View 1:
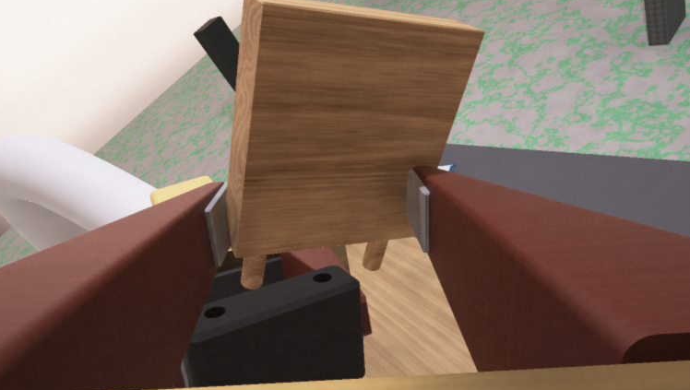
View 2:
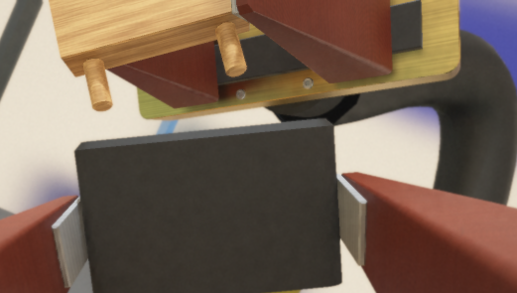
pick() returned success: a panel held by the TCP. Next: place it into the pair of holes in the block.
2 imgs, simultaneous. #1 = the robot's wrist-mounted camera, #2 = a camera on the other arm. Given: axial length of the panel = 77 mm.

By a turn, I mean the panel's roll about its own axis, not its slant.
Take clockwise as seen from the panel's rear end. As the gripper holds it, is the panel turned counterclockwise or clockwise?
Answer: Counterclockwise
